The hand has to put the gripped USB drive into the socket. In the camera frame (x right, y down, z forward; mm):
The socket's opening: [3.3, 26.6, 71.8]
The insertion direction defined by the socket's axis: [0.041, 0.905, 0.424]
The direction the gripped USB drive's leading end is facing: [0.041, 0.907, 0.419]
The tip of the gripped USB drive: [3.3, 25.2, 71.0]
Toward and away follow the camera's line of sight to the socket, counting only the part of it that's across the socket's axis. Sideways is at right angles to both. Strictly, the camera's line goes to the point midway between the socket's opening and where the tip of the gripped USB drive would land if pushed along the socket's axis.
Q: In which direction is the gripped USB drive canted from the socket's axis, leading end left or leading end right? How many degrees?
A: 0.0 degrees

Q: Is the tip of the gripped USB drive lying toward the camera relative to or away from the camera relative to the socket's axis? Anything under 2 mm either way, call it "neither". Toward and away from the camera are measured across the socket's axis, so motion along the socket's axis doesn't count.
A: neither

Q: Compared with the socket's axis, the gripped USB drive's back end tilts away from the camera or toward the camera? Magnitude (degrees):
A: away, 0.3 degrees
